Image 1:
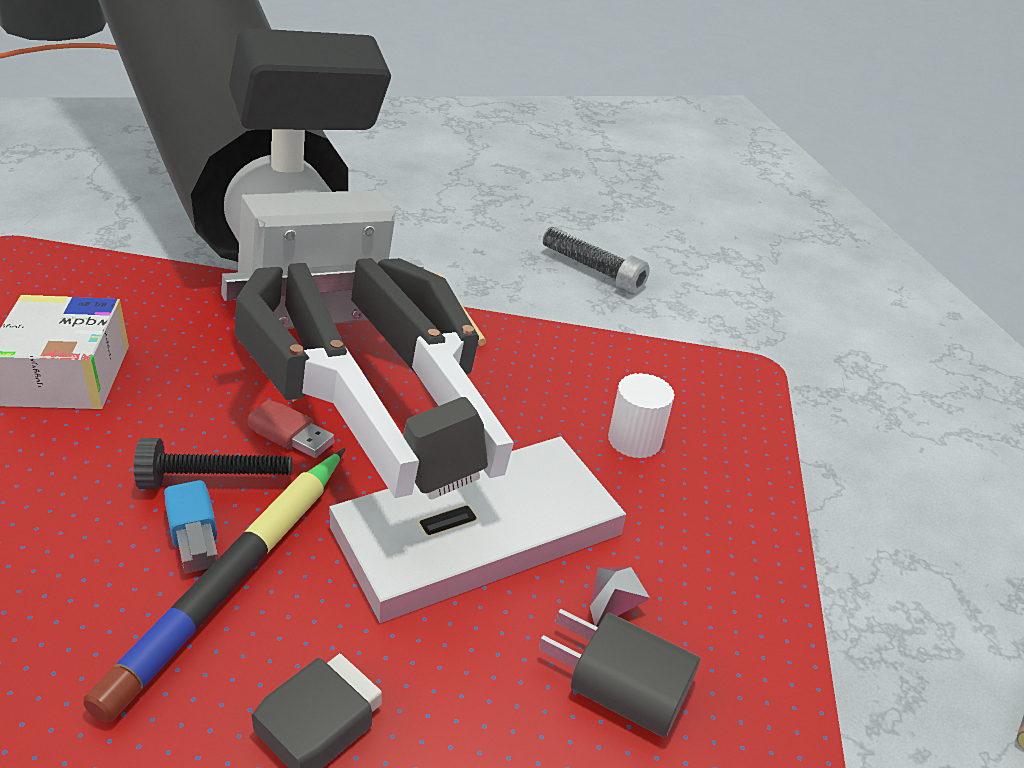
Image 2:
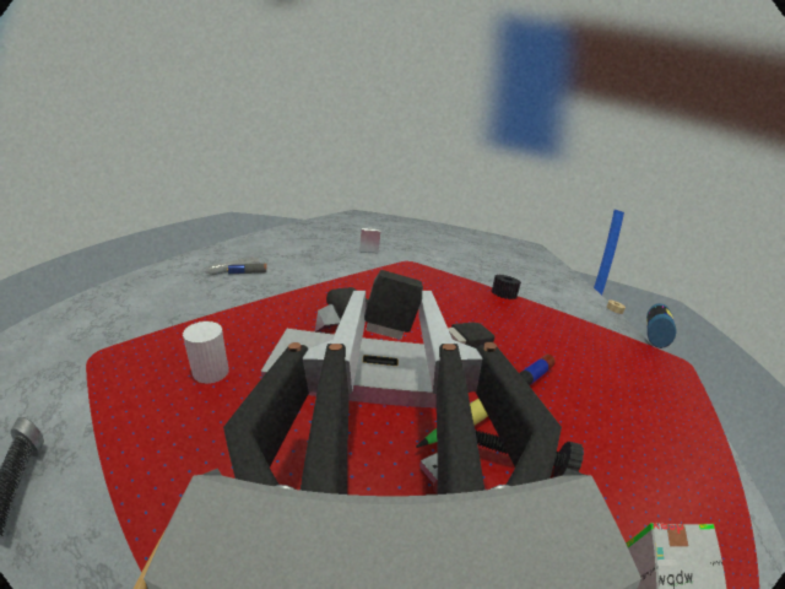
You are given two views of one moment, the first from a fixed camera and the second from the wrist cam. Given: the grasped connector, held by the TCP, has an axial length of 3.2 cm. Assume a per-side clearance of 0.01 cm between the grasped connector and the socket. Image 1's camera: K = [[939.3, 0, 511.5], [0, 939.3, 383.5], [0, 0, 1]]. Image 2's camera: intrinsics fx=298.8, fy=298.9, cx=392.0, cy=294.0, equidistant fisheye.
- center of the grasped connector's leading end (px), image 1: [451, 482]
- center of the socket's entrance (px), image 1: [448, 520]
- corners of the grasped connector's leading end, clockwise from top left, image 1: [421, 486], [471, 465], [481, 478], [430, 501]
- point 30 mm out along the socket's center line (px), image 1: [452, 459]
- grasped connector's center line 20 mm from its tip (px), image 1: [445, 442]
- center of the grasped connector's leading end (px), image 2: [384, 332]
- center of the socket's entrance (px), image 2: [380, 360]
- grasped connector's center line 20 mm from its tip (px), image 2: [394, 299]
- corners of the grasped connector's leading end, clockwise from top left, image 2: [366, 324], [401, 332], [401, 340], [365, 330]
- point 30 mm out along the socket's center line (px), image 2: [386, 313]
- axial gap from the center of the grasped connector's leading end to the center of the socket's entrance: 19 mm
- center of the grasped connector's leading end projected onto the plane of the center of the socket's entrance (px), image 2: [380, 360]
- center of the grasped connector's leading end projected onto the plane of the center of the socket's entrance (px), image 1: [448, 520]
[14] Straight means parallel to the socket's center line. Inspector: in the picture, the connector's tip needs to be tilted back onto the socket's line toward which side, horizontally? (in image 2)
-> Right
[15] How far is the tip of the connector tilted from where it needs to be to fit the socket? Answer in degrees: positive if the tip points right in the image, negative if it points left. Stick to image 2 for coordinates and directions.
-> -9°
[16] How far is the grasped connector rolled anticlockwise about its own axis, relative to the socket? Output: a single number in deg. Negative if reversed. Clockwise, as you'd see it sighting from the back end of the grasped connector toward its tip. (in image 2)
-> 0
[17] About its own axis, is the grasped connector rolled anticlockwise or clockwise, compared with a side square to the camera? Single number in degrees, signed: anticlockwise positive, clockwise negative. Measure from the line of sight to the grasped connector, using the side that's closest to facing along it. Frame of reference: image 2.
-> 7
